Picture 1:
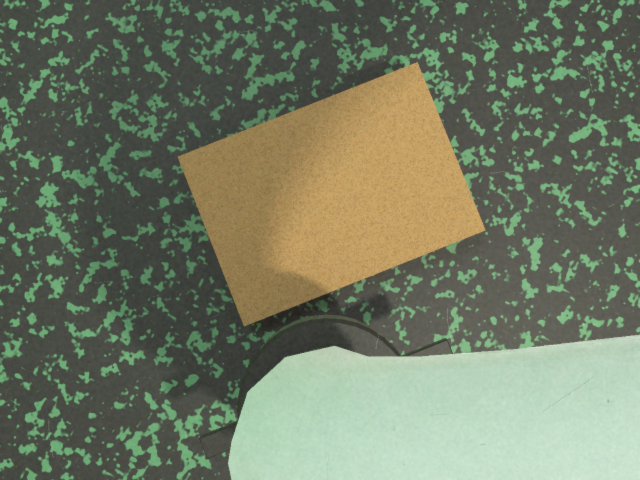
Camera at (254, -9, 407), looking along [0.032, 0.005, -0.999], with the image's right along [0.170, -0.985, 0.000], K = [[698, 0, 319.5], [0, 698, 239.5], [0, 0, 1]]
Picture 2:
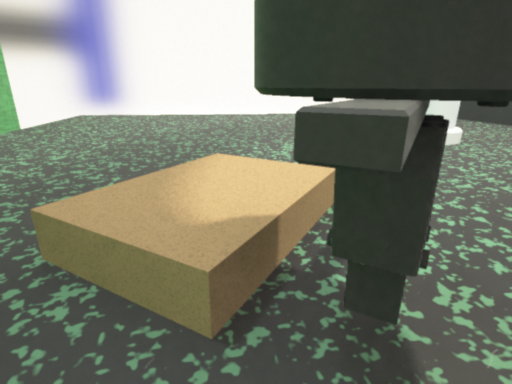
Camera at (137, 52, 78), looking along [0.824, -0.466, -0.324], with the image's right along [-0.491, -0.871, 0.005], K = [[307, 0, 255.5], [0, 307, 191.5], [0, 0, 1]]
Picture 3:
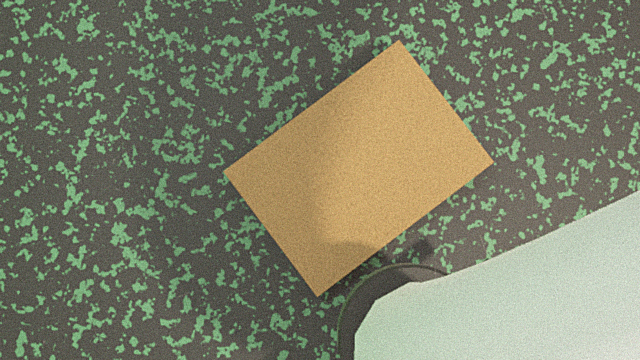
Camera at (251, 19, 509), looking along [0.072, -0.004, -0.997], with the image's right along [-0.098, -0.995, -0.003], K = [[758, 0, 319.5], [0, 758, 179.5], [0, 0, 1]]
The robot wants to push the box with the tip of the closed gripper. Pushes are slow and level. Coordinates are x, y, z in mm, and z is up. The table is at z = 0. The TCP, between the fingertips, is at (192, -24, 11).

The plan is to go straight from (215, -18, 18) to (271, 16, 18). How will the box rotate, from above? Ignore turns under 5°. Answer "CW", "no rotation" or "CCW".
CW
